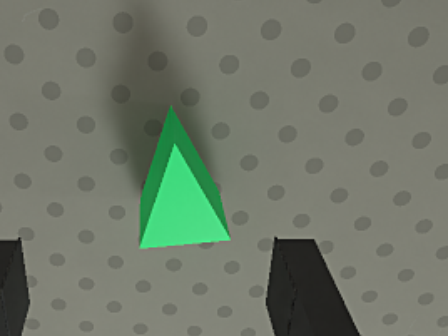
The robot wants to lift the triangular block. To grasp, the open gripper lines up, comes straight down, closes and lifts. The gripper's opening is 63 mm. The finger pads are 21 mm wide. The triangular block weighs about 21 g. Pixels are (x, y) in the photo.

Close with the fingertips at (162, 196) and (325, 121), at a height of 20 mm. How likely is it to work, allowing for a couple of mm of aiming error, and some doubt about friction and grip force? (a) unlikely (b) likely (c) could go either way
a
